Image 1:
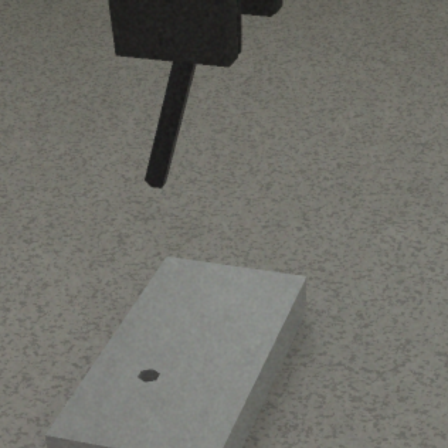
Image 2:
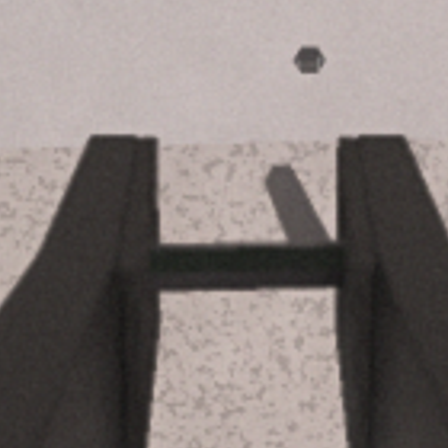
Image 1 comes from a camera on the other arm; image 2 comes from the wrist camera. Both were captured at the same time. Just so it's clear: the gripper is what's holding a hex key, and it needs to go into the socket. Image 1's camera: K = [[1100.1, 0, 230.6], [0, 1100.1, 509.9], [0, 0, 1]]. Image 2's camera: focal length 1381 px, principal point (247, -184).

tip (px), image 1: (155, 182)
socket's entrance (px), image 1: (148, 375)
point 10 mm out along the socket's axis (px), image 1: (145, 337)
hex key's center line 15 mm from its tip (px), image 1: (171, 116)
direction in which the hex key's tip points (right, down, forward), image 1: [-0.26, 0.60, 0.76]
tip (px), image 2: (281, 180)
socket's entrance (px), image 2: (309, 60)
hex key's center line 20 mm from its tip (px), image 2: (296, 212)
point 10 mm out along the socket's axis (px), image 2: (312, 87)
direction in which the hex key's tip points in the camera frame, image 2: [-0.05, 0.09, 0.99]
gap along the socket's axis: 43.3 mm
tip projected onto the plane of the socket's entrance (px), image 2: (274, 45)
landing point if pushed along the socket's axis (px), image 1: (167, 364)

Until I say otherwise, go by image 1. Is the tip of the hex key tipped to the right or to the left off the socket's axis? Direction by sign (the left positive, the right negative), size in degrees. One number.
+15

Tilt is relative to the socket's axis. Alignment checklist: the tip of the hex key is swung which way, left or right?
left

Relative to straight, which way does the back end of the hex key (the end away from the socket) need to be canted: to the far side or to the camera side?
Far side

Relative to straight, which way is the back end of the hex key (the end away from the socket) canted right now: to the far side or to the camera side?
Camera side

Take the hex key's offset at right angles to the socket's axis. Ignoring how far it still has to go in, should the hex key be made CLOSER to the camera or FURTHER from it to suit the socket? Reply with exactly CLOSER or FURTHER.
CLOSER

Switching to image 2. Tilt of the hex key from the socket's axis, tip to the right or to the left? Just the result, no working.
left

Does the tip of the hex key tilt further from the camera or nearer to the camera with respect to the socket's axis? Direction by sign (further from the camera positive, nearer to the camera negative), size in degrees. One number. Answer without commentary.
+18

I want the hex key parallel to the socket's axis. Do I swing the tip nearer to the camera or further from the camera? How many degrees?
18° nearer

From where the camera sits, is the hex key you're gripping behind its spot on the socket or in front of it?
In front

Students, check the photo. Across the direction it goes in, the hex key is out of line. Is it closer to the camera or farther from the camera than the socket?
Closer
